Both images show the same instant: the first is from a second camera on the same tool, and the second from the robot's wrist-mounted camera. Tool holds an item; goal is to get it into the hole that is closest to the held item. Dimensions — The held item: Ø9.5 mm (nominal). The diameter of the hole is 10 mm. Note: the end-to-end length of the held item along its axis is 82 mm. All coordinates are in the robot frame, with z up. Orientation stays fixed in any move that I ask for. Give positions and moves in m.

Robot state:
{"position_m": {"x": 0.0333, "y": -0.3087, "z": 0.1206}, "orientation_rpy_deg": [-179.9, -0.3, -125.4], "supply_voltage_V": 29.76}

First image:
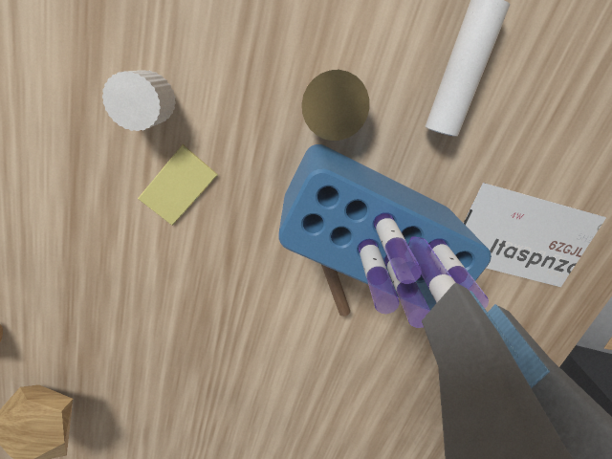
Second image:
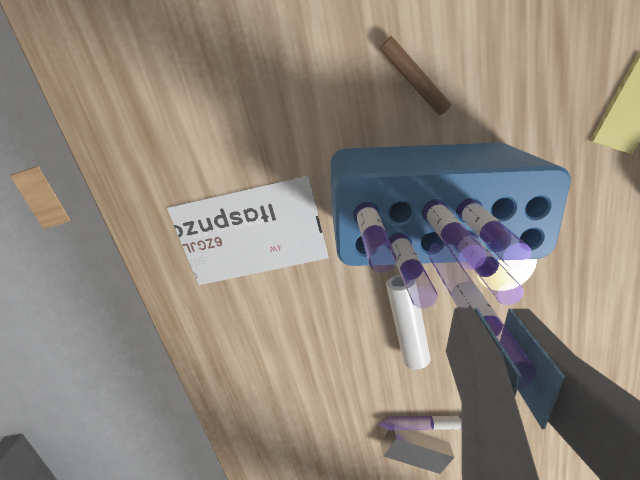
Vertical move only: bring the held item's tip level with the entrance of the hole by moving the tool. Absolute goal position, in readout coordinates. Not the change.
{"x": 0.0333, "y": -0.3087, "z": 0.1184}
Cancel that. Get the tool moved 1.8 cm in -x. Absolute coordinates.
{"x": 0.0153, "y": -0.3087, "z": 0.1206}
